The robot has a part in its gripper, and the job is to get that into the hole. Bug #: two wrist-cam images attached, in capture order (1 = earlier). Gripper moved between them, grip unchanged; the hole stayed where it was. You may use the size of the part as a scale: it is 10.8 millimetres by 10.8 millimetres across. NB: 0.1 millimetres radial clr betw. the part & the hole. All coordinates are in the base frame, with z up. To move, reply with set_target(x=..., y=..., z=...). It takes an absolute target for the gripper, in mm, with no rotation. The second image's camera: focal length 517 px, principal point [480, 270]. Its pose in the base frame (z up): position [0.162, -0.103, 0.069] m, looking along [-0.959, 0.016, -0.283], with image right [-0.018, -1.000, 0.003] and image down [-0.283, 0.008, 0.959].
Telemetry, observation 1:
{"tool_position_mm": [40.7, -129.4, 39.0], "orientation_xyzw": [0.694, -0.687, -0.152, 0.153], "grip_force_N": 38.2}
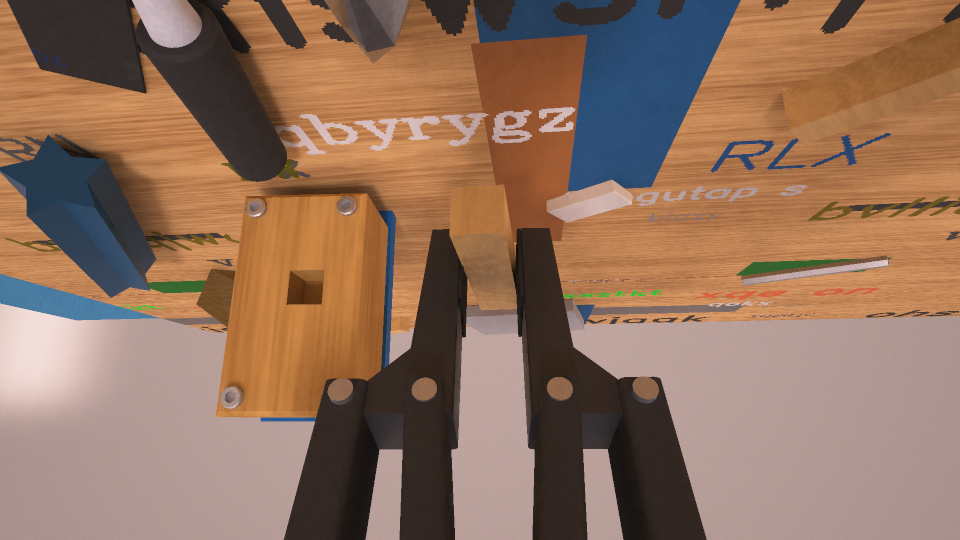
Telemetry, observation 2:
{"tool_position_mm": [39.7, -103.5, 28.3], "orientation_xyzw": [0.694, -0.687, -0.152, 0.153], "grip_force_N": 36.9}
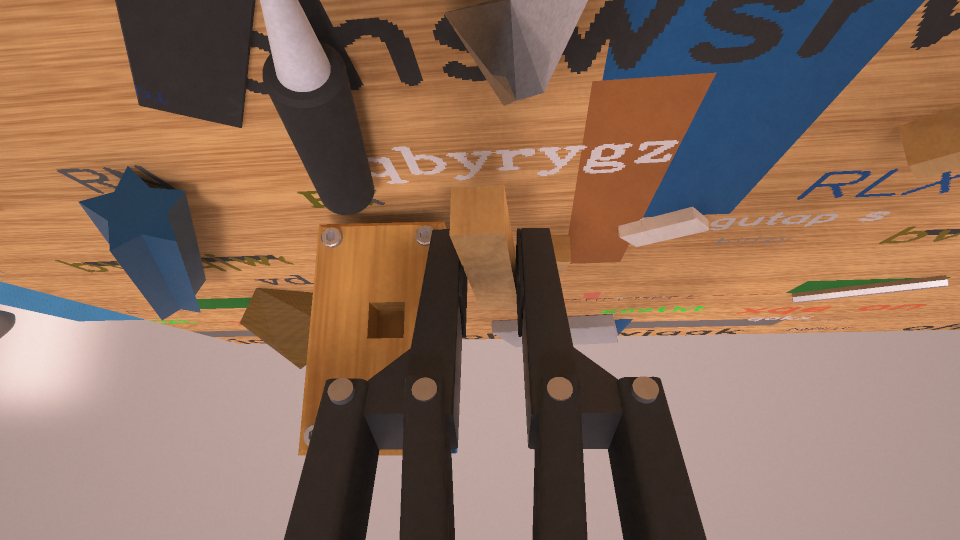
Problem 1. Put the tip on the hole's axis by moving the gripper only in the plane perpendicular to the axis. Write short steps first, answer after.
Now at [39.7, -103.5, 28.3]
Move by [-1.2, 34.7, 5.8]
x: 39.7 - 1.2 = 38.5
y: -103.5 + 34.7 = -68.8
z: 28.3 + 5.8 = 34.1
Answer: set_target(x=38.5, y=-68.8, z=34.1)

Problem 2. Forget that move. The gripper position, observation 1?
[40.7, -129.4, 39.0]

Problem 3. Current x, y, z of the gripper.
[39.7, -103.5, 28.3]

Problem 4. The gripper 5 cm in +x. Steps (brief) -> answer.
Now at [39.7, -103.5, 28.3]
Move by [50.0, 0.0, 0.0]
x: 39.7 + 50.0 = 89.7
y: -103.5 + 0.0 = -103.5
z: 28.3 + 0.0 = 28.3
Answer: set_target(x=89.7, y=-103.5, z=28.3)
